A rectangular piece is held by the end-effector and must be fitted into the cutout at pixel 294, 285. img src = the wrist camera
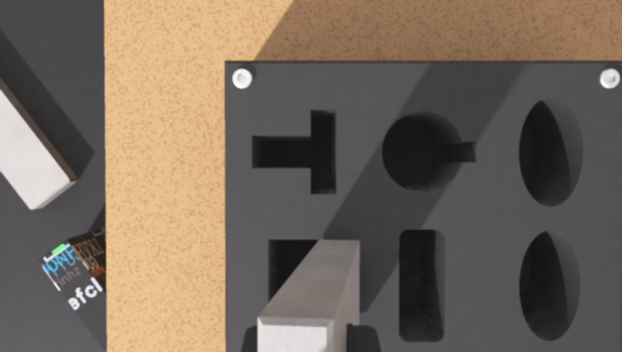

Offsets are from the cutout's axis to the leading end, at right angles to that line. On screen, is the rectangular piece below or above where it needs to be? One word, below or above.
above
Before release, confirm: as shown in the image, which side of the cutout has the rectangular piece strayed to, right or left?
Right
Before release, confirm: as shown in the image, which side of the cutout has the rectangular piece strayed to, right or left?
Right
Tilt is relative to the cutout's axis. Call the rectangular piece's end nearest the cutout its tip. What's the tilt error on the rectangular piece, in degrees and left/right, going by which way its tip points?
7° right
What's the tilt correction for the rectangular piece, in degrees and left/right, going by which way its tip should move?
7° left
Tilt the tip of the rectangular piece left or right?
Left
